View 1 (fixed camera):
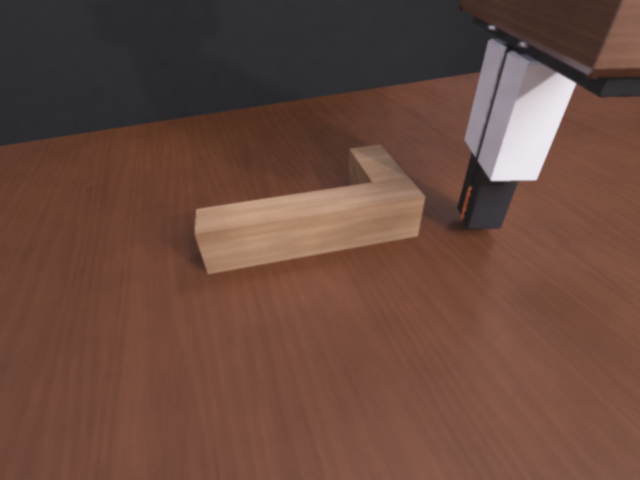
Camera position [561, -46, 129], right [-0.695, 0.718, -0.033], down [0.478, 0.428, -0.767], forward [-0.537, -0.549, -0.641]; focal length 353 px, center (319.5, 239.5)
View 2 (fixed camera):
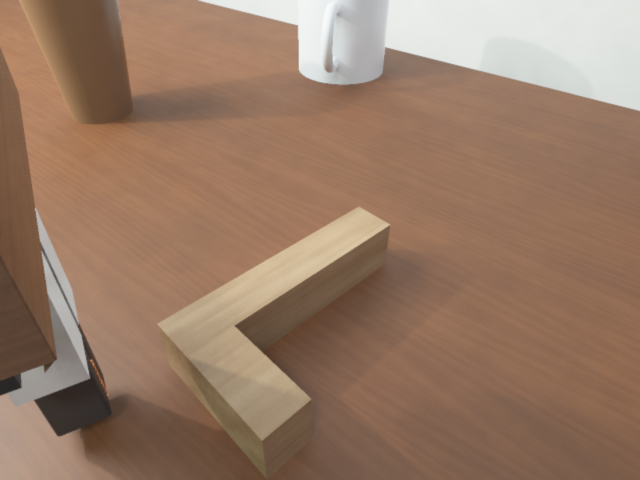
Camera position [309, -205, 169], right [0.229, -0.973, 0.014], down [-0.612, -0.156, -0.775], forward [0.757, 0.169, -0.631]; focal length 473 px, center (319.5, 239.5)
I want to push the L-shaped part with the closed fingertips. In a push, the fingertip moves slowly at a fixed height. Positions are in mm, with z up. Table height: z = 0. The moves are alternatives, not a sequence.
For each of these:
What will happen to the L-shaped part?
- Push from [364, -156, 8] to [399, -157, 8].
It slides along with almost no turn.
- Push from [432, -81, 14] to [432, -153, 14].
It slides, and turns counterclockwise by about 25° (seen from above).
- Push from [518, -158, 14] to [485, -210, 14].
It slides, and turns clockwise by about 30° (seen from above).
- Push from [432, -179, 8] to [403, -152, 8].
It slides, and turns clockwise by about 15° (seen from above).
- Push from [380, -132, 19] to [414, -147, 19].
It slides along with almost no turn.
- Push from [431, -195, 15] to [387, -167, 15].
It slides, and turns clockwise by about 20° (seen from above).
